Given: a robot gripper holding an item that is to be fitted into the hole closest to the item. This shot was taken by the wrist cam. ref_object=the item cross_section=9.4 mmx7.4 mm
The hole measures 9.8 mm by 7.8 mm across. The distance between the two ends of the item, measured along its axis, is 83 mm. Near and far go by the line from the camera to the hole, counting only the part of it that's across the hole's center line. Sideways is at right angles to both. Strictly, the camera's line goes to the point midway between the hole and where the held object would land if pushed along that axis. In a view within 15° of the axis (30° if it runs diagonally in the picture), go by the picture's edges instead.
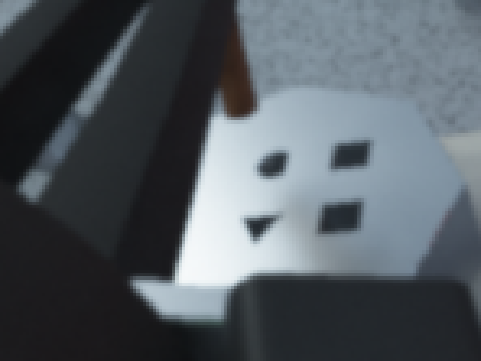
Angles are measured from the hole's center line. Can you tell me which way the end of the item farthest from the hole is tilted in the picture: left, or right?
Right

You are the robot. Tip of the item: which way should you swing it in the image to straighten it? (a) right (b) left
a

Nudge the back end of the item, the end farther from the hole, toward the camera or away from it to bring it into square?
Toward the camera

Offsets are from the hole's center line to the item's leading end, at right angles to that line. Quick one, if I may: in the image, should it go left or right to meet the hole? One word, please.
right

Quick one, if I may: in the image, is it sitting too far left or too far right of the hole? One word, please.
left
